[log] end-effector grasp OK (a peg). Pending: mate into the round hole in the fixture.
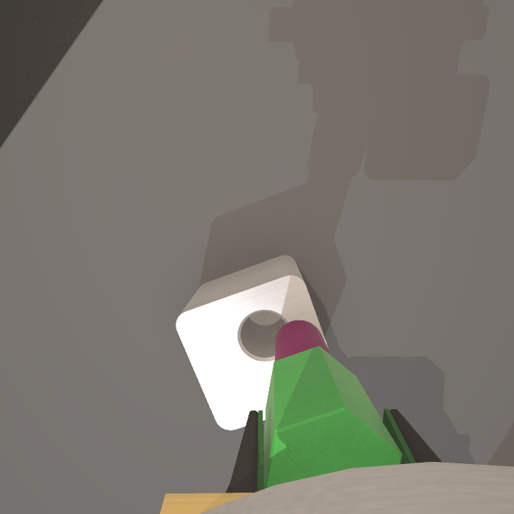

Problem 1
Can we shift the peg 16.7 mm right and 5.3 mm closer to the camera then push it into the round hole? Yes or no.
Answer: No. That move goes the wrong way. Swing the peg's tail end 6.6° farther from the camera, pivoting on its tip. Shift the peg 16.7 mm left and 5.3 mm closer to the camera. Then push it straight in.
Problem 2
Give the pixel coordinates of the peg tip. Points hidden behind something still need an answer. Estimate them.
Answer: [299, 344]
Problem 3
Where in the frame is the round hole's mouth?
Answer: [264, 336]
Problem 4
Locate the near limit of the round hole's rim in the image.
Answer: [262, 312]
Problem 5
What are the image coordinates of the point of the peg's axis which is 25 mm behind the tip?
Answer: [303, 362]
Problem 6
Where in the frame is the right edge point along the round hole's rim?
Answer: [289, 333]
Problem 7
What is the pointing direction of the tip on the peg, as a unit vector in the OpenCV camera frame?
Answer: [0.04, -0.06, 1.00]
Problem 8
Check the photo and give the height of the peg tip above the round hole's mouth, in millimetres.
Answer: 1.6
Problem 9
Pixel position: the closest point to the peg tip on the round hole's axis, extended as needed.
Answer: [264, 337]
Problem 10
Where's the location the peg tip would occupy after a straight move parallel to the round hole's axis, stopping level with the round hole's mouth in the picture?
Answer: [298, 342]
